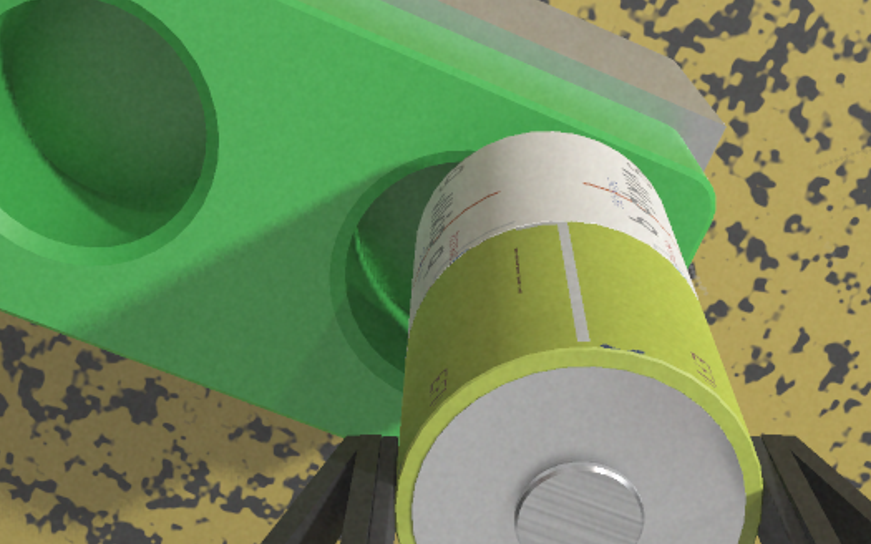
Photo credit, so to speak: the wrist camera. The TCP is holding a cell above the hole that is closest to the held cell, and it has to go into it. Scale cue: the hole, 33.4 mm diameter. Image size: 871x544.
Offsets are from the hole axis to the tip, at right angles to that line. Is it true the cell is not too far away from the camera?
Yes

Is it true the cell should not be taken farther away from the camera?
No

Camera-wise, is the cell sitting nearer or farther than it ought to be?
nearer

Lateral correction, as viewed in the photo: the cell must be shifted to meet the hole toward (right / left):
Left

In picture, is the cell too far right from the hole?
Yes

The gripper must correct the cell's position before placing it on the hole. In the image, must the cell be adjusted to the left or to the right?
To the left

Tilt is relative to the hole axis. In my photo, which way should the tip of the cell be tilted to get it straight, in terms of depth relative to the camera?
Away from the camera

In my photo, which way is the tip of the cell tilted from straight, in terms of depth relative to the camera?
Toward the camera

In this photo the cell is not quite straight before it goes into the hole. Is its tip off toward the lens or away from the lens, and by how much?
Toward the lens, 4°
